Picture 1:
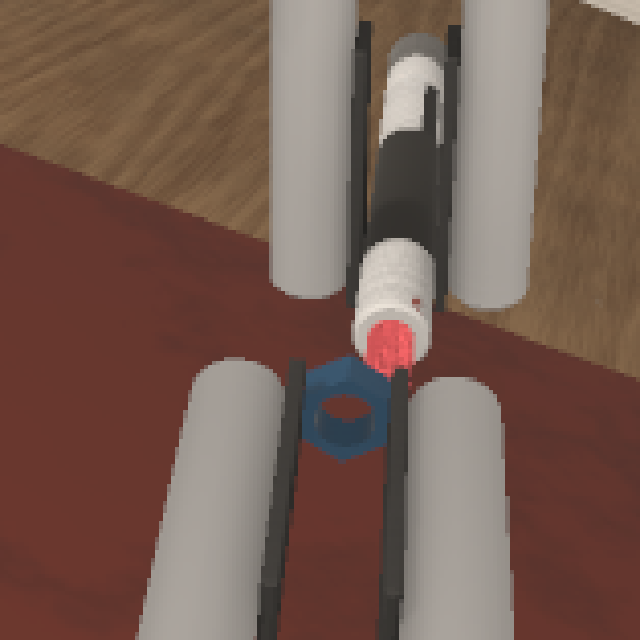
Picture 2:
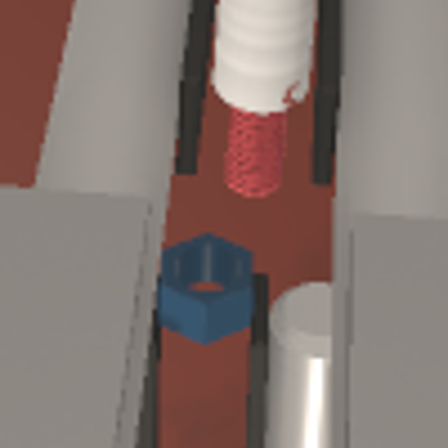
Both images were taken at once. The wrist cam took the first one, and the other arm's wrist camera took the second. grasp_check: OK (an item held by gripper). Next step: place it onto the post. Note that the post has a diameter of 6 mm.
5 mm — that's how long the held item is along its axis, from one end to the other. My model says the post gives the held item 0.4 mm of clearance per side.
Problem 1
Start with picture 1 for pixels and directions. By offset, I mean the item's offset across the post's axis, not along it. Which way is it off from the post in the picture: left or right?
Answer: Left

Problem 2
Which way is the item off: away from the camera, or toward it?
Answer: toward

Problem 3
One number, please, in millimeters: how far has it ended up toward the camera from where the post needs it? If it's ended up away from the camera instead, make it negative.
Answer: +4.3 mm
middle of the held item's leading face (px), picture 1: [347, 394]
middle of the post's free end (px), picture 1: [385, 390]
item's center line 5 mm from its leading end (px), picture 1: [345, 420]
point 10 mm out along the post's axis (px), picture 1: [380, 440]
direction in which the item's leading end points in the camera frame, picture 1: [0.03, -0.41, 0.91]
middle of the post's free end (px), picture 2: [253, 177]
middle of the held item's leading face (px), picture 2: [207, 267]
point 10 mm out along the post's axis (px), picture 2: [247, 253]
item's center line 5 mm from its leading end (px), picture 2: [206, 305]
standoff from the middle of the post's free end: 8.1 mm
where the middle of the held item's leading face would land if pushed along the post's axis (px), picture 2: [211, 204]
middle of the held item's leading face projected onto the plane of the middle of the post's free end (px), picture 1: [352, 355]
